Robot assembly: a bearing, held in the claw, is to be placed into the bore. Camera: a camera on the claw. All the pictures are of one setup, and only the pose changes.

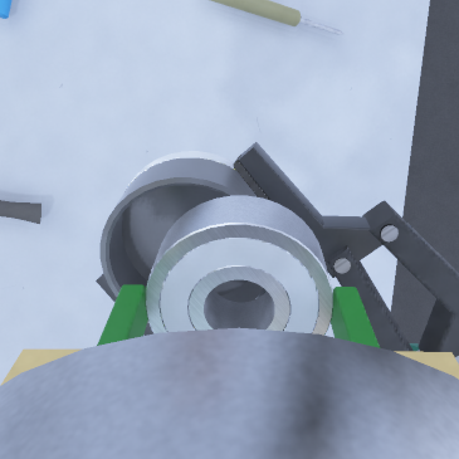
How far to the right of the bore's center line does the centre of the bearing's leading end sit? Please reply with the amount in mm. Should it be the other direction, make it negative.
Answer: +13.7
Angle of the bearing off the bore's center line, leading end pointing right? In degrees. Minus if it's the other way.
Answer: +0.7
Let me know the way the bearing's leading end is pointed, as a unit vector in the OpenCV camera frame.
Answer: [0.01, -0.54, 0.84]

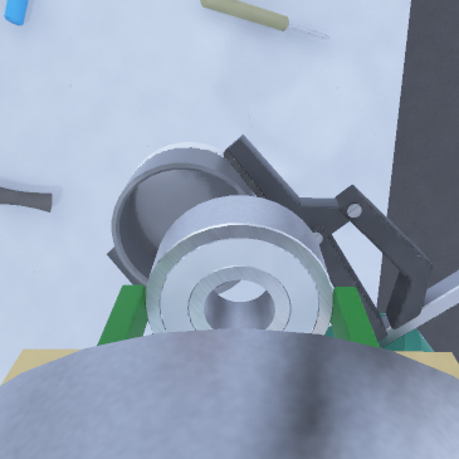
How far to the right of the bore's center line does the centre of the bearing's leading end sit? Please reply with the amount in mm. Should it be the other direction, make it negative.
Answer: +16.3
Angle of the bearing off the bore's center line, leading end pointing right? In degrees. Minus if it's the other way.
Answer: 0.0
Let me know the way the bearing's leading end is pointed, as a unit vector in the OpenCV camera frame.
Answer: [-0.01, -0.55, 0.84]

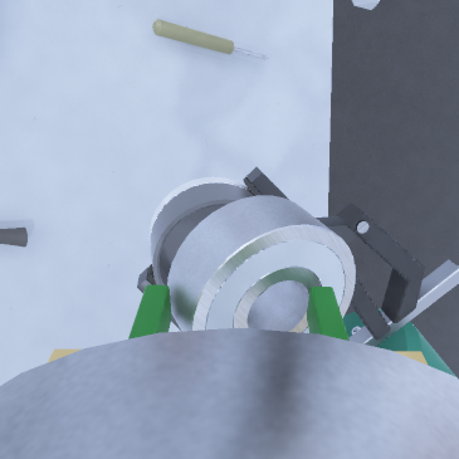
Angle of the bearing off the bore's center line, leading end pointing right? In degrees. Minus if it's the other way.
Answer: -11.1
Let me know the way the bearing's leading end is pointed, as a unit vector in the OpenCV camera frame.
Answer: [-0.44, -0.54, 0.71]

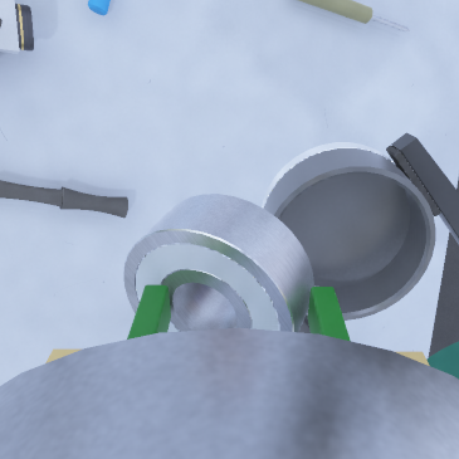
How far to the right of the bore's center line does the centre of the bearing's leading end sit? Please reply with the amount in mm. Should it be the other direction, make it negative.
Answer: -31.2
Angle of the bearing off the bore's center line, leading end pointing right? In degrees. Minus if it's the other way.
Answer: +23.5
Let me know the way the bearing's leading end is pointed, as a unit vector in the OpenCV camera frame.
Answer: [0.37, -0.61, 0.70]

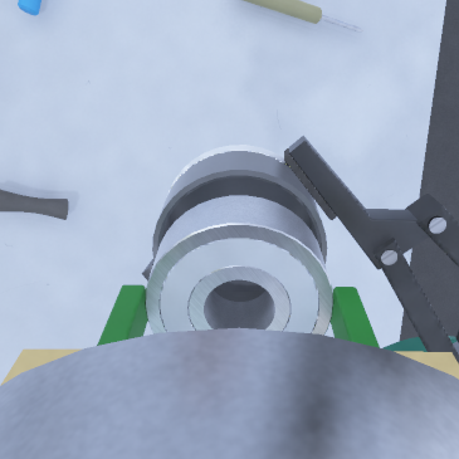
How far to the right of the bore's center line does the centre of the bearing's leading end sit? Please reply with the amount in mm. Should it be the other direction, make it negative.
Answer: 0.0
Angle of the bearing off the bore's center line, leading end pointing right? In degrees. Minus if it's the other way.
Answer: 0.0
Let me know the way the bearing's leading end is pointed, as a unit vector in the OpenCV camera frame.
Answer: [-0.01, -0.55, 0.84]

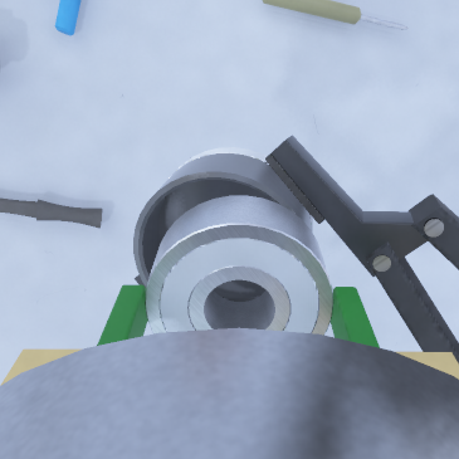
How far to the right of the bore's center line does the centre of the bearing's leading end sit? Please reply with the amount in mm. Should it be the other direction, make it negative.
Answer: +6.0
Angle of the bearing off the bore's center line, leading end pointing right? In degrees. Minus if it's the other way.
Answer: -8.2
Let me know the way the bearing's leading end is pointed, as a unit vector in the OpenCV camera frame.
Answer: [-0.01, -0.55, 0.84]

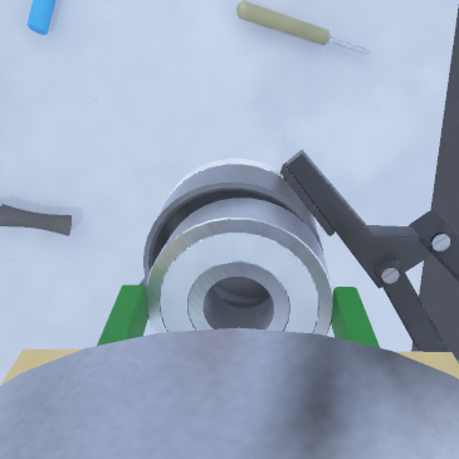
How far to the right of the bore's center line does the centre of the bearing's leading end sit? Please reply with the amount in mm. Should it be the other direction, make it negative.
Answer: +2.7
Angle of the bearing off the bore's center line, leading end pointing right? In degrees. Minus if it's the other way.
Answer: +2.6
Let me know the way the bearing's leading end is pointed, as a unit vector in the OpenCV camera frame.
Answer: [0.06, -0.45, 0.89]

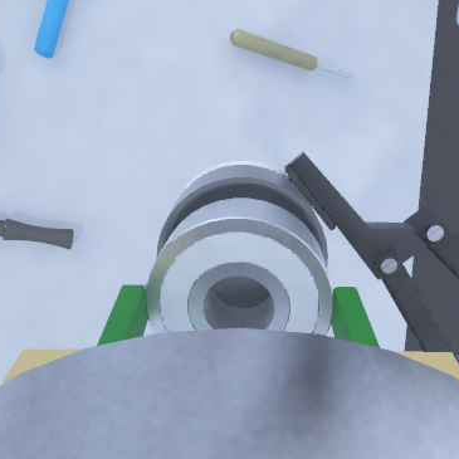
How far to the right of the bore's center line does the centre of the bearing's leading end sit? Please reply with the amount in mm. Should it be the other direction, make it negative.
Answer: 0.0
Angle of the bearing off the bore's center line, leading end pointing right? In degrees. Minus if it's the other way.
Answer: +3.3
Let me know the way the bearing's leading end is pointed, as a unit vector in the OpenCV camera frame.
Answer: [0.05, -0.44, 0.90]
